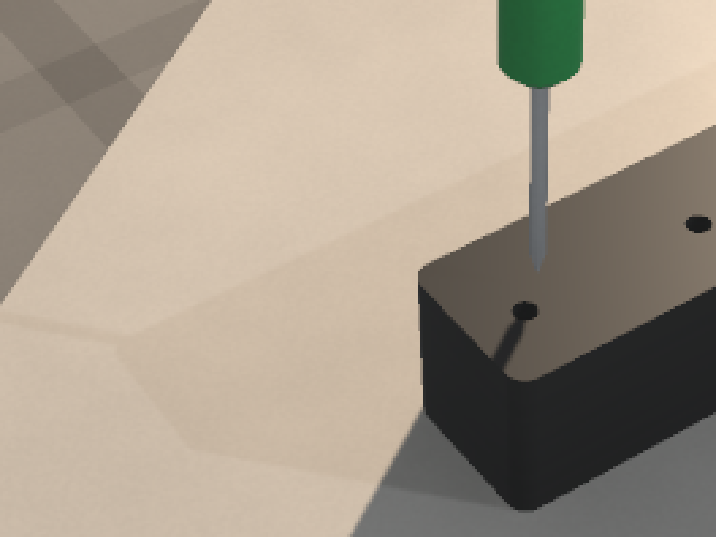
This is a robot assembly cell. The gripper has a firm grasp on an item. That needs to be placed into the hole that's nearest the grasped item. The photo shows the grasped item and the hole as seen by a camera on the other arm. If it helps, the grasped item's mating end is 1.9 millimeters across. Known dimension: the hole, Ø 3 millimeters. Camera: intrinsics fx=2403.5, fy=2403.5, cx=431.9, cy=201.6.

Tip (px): (537, 271)
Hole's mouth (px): (525, 311)
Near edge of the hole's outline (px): (525, 320)
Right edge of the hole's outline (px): (538, 311)
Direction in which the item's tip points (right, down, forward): [0.02, 0.75, 0.67]
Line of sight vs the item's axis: 47 degrees
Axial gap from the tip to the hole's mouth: 2.6 mm
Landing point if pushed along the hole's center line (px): (537, 287)
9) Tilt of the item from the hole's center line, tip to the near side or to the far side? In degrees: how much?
1 degree to the near side
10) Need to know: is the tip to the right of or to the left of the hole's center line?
Right
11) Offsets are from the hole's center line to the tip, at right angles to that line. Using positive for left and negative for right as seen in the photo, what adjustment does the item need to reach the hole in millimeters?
+1.4 mm
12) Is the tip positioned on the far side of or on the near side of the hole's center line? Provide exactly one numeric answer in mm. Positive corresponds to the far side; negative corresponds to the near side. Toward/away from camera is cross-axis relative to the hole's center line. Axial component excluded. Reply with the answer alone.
3.7
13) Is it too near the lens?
No
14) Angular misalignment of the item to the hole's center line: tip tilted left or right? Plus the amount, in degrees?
1 degree left
